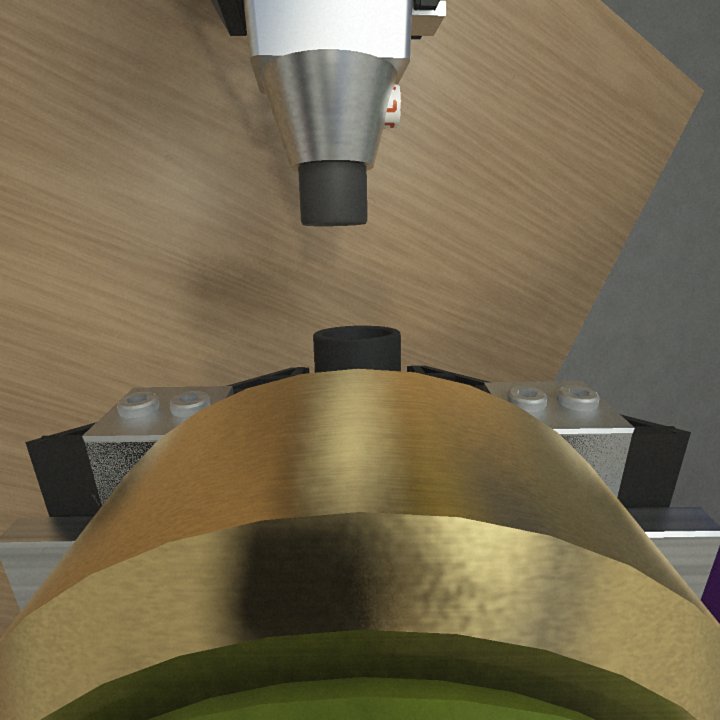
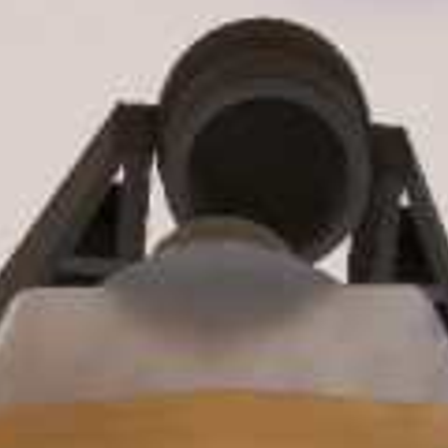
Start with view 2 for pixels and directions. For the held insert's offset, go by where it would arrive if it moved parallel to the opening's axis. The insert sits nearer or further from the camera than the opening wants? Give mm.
Further, 3 mm.
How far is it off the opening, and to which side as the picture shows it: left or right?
5 mm to the left
